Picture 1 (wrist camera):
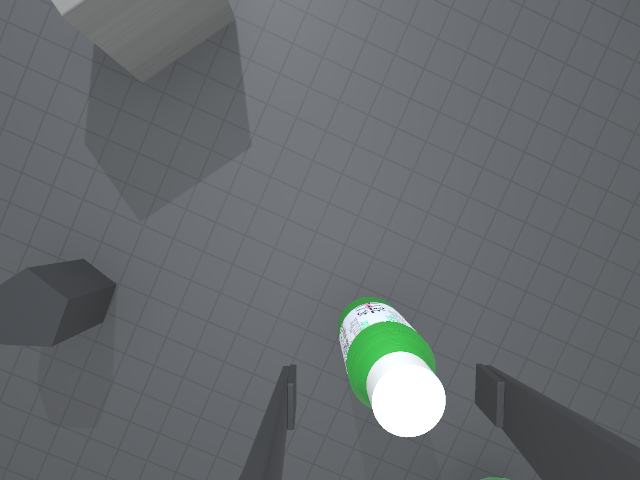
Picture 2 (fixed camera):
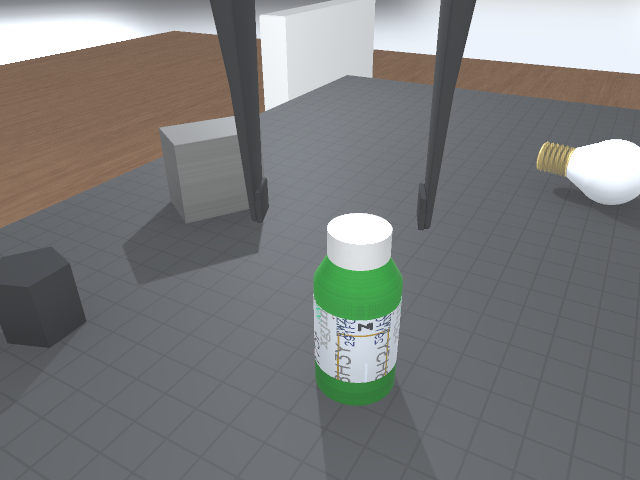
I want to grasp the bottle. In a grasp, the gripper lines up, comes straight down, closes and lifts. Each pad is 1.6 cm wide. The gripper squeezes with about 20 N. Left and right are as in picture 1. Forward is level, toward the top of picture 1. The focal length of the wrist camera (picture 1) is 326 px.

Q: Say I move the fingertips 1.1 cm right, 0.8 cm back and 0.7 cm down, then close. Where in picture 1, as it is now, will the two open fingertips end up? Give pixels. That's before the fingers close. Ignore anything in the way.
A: [325, 394] and [493, 393]

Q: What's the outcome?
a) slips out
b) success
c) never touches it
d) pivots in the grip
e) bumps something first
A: b

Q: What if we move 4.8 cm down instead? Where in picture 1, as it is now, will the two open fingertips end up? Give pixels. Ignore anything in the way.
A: [300, 338] and [429, 338]

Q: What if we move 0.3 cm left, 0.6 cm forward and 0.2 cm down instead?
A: [289, 366] and [465, 365]

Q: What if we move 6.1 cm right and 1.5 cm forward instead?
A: [459, 342] and [634, 342]

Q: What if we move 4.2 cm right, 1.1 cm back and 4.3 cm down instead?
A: [383, 363] and [513, 363]
